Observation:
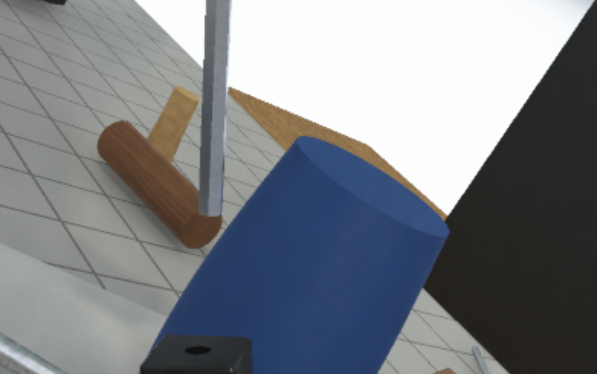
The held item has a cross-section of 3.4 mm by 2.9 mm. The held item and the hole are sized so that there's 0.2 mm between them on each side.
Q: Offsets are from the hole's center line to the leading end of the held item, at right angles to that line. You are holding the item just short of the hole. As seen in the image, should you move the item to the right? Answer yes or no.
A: No
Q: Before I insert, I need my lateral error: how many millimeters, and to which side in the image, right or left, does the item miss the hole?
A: 2 mm, right
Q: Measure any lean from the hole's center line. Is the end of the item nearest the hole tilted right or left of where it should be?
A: left
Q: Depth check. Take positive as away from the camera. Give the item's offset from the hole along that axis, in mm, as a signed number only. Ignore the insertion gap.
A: +7
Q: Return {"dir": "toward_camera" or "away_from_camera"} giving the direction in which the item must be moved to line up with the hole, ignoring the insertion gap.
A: {"dir": "toward_camera"}
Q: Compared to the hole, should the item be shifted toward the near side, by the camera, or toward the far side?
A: Toward the near side, 7 mm.
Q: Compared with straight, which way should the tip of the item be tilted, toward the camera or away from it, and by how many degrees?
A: Toward the camera, 6°
